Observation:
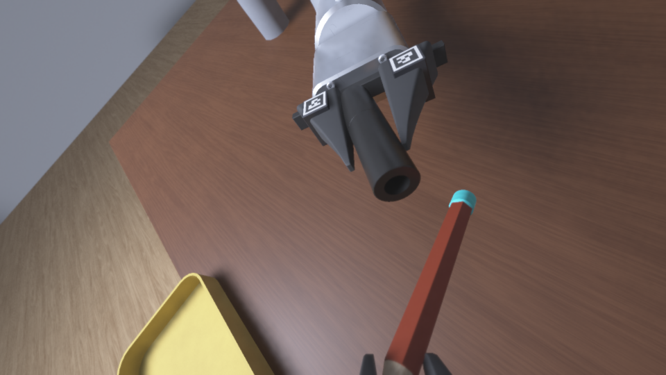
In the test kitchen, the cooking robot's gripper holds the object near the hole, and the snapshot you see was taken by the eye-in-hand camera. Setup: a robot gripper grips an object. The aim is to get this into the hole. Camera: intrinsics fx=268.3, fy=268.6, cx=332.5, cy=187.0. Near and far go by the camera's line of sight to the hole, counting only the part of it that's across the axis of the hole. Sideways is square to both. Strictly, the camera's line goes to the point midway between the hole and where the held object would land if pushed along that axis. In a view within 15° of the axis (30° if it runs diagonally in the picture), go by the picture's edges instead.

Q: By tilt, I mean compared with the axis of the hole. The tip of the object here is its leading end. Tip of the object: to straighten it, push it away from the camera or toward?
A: Toward

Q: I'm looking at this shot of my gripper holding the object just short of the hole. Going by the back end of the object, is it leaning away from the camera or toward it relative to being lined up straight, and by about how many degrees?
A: Toward the camera, 33°

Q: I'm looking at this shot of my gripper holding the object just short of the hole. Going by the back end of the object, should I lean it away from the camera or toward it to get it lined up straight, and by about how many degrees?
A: Away from the camera, 33°

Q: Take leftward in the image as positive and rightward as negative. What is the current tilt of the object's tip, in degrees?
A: -29°

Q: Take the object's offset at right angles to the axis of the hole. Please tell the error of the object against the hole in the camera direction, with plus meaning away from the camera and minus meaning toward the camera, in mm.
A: +27.8 mm

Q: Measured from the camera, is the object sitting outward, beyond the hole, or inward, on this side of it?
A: Outward

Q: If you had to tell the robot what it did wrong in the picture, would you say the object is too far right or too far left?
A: I'd say it's too far right.
